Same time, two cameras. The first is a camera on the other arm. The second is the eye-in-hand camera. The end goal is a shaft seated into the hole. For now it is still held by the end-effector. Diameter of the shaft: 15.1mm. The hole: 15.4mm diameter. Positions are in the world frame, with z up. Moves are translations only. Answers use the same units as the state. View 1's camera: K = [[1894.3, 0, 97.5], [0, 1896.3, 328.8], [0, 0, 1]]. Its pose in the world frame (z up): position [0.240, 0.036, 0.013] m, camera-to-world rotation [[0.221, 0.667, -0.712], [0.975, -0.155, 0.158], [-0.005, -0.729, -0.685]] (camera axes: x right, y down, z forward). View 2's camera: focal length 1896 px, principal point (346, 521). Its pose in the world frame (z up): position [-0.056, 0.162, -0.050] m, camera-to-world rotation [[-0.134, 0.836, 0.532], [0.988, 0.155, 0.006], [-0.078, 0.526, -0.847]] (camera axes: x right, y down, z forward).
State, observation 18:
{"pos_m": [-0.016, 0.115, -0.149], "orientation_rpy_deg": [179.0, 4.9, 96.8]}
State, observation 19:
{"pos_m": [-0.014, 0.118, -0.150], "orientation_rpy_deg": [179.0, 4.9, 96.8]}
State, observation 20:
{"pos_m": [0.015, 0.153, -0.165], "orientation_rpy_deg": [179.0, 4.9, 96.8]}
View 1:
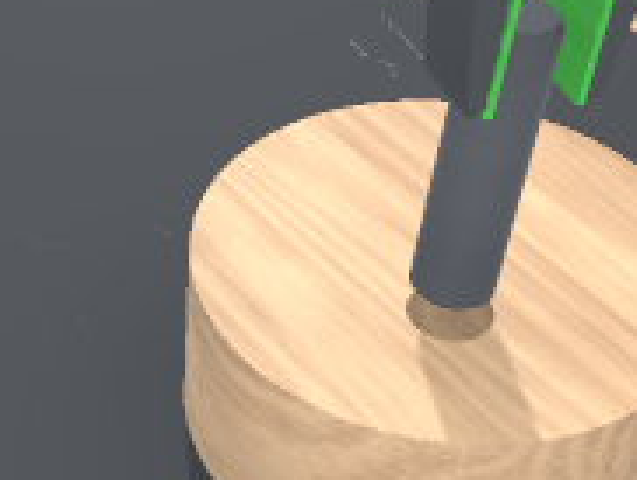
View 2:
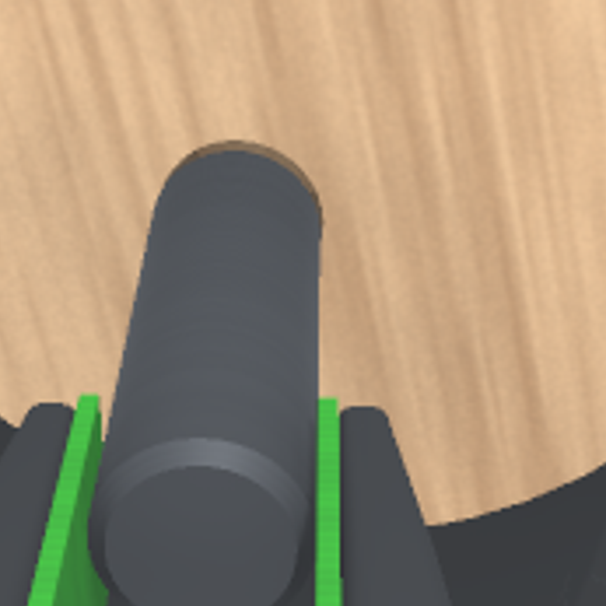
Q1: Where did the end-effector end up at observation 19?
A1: [-0.014, 0.118, -0.150]
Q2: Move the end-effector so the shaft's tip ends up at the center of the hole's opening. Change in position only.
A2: [0.001, 0.000, -0.004]
